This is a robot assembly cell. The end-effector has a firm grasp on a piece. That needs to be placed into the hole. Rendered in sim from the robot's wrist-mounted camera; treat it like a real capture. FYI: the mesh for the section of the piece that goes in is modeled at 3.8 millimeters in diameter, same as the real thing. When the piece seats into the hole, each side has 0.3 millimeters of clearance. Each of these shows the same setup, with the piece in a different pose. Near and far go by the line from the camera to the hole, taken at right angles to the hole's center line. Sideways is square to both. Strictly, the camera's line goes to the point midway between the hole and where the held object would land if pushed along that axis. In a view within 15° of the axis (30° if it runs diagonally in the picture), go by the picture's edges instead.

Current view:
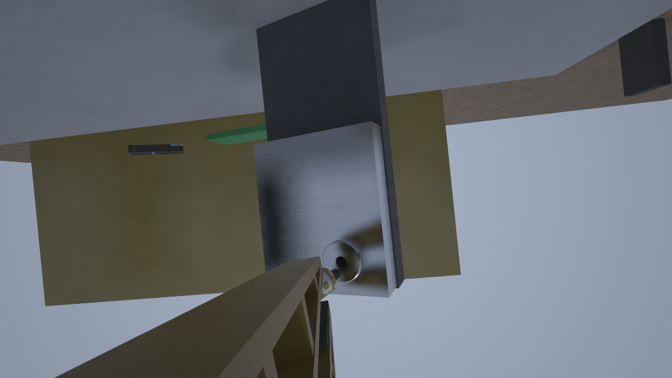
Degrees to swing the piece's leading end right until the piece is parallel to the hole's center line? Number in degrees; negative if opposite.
-16.0
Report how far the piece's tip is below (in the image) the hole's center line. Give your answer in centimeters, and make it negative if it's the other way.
0.3
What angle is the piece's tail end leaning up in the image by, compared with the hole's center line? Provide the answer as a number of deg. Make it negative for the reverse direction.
-9.5
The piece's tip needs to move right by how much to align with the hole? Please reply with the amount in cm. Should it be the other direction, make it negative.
0.0
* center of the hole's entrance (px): (340, 261)
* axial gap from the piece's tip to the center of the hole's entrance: 0.3 cm

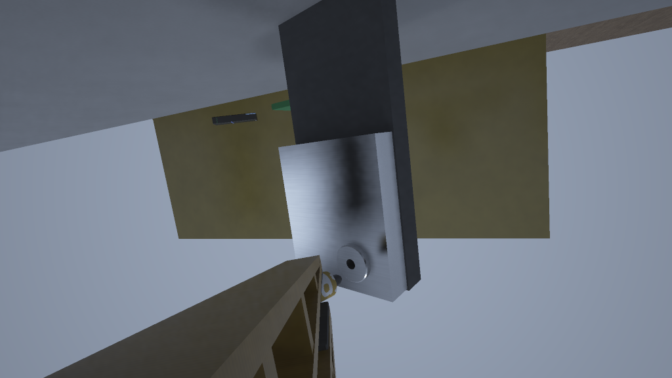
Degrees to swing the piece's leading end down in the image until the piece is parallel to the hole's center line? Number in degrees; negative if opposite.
-6.1
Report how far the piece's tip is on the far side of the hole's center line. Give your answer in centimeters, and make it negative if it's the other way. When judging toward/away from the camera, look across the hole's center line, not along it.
-0.3
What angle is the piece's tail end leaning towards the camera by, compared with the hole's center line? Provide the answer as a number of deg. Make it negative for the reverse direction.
4.2
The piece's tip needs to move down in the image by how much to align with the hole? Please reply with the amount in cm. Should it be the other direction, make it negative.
-0.2
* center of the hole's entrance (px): (350, 264)
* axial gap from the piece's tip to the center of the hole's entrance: 1.1 cm

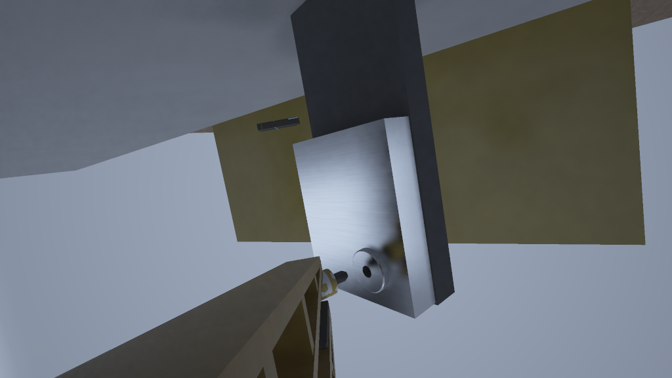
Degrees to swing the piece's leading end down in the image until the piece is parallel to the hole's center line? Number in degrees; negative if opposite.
-2.9
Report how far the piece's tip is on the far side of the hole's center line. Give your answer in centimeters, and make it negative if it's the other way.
0.4
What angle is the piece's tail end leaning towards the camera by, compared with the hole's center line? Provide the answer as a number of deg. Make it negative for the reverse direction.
-5.5
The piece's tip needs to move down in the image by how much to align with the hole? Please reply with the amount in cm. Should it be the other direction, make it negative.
0.2
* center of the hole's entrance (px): (366, 271)
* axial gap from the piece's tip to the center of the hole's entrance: 0.5 cm

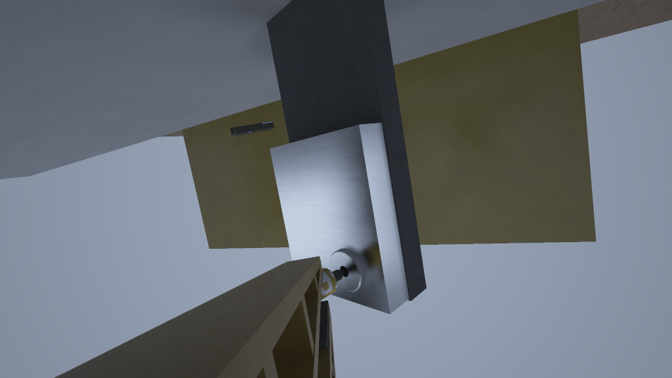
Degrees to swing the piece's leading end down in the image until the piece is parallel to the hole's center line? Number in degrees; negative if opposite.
-0.3
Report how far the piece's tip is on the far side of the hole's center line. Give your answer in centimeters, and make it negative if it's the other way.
0.0
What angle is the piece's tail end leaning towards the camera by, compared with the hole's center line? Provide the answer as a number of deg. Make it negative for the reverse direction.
0.0
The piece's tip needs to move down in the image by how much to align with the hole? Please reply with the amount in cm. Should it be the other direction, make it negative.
0.0
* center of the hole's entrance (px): (344, 271)
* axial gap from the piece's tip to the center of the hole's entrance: 0.1 cm

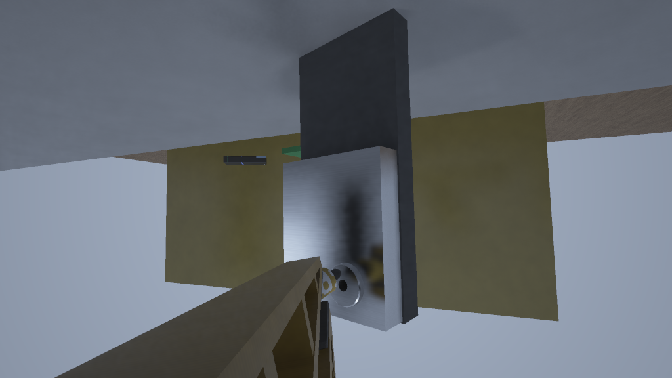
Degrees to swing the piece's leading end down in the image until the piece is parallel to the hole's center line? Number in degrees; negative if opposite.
12.4
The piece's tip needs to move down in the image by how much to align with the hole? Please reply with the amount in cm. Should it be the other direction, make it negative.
0.5
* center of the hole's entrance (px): (342, 285)
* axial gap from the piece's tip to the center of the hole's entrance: 0.2 cm

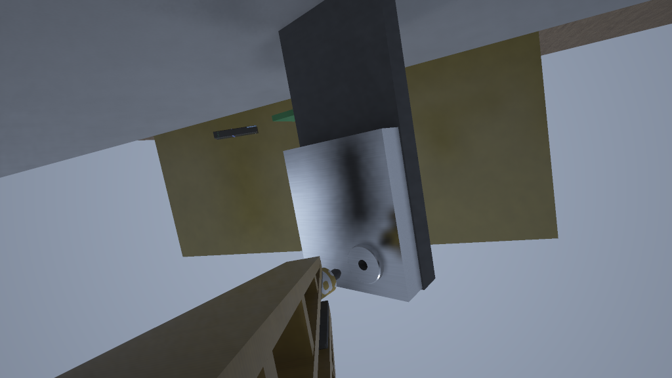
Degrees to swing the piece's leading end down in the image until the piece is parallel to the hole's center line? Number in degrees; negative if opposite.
-0.1
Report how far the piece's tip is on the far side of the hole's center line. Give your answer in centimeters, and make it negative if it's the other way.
0.1
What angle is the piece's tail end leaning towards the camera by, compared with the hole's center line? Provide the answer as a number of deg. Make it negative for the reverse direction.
-0.1
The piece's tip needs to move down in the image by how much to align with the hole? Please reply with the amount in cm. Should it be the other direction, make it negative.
0.3
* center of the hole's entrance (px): (362, 265)
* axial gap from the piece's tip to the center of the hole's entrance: 1.2 cm

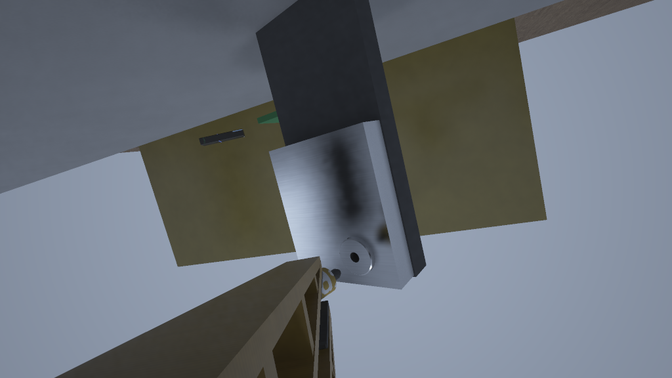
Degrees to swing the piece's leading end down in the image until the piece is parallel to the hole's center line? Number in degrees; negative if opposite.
-3.5
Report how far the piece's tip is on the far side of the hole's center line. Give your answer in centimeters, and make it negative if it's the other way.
-0.1
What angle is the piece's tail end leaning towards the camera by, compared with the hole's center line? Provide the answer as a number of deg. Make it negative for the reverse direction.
0.0
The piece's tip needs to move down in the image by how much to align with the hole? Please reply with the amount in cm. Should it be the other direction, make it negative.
-0.1
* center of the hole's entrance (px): (354, 257)
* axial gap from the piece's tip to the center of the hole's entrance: 1.2 cm

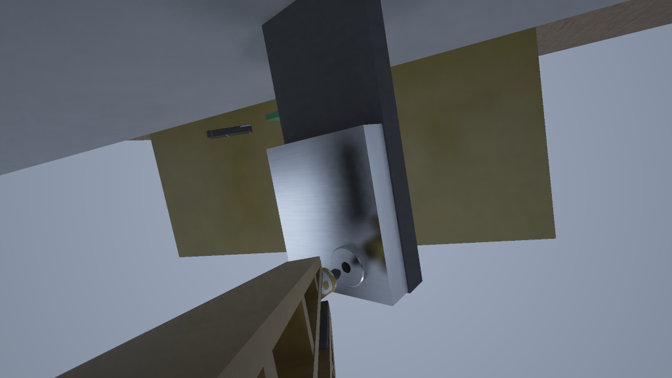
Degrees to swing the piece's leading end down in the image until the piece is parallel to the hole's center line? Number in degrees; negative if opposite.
0.0
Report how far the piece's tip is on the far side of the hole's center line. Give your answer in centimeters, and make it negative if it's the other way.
0.0
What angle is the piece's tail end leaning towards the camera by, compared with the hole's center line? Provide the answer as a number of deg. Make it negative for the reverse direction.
0.0
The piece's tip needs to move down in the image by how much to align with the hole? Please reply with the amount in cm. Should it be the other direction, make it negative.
0.0
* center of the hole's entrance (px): (346, 267)
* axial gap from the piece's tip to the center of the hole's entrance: 0.4 cm
